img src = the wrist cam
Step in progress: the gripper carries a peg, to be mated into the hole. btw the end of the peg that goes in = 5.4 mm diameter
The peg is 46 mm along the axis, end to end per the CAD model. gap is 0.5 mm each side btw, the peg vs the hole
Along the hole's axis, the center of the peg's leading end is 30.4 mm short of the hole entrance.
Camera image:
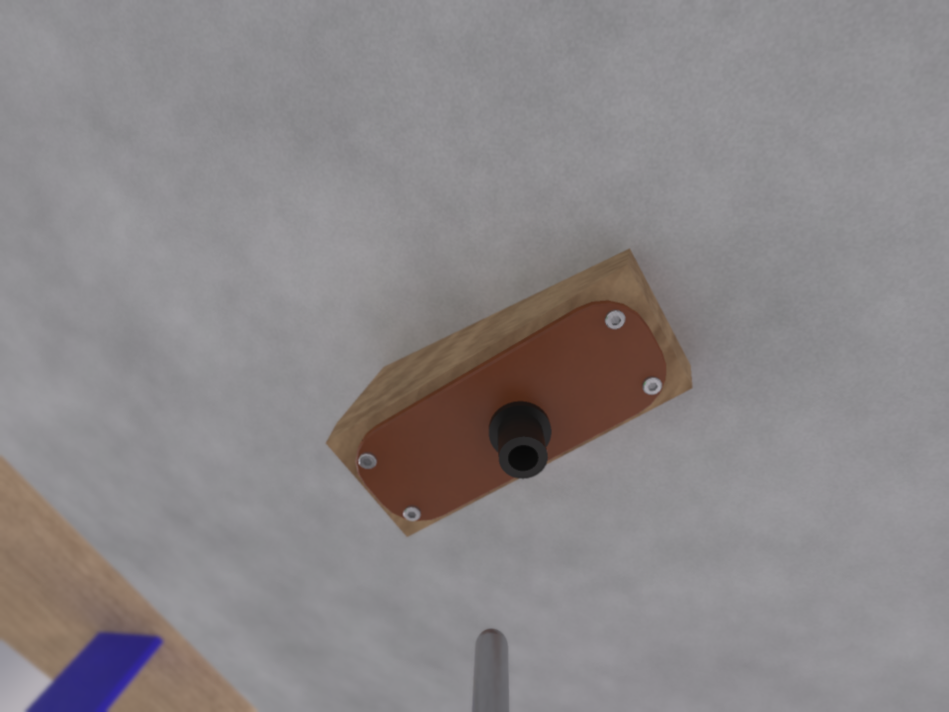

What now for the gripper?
Move the peg 7.8 mm to the right and 13.4 mm toward the viewer. Then push it straight in.
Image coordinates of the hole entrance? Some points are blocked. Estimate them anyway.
(523, 458)
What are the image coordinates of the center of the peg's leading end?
(491, 632)
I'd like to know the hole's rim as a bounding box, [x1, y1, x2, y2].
[508, 445, 538, 471]
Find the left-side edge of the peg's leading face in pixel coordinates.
(484, 632)
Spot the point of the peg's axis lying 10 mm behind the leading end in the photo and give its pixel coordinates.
(490, 692)
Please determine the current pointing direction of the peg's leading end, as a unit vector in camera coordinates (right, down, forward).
[0.03, -0.38, 0.93]
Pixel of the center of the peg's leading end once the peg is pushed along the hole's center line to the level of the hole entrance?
(490, 512)
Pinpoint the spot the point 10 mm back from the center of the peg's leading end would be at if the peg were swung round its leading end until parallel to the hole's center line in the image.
(492, 692)
